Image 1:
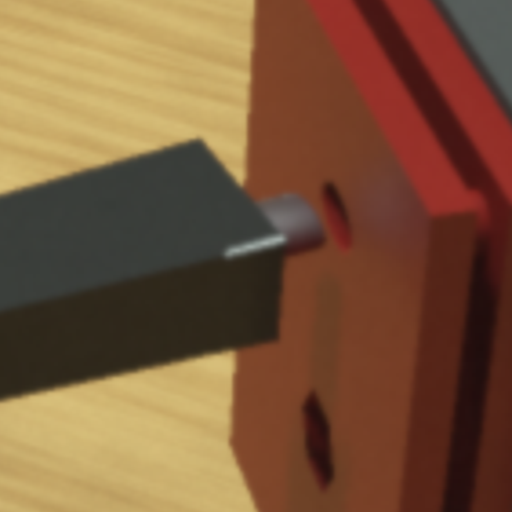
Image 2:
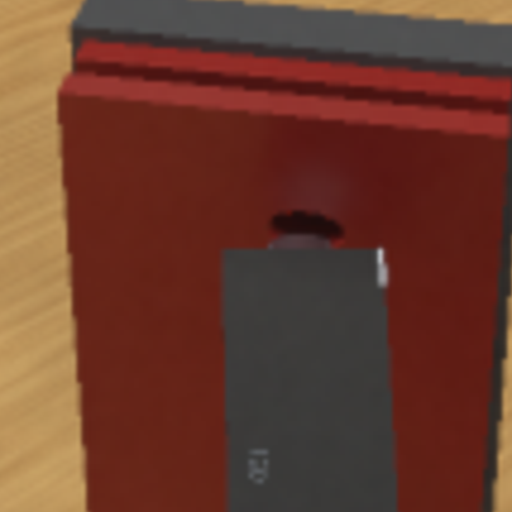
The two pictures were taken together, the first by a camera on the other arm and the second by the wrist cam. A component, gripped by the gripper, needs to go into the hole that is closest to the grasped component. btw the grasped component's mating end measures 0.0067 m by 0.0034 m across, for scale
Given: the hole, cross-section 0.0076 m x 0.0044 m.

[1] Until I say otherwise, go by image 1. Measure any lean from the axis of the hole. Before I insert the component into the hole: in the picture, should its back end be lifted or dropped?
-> Lifted
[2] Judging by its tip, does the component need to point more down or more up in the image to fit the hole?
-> down
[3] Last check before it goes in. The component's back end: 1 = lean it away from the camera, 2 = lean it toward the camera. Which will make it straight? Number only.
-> 1
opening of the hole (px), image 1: (336, 216)
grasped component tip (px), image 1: (307, 220)
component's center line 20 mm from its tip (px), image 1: (82, 276)
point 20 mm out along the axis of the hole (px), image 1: (98, 246)
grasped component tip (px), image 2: (300, 247)
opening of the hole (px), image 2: (305, 230)
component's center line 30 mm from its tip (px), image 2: (310, 487)
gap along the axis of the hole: 2.4 mm
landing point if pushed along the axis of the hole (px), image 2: (304, 231)
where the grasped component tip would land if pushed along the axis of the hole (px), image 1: (335, 216)
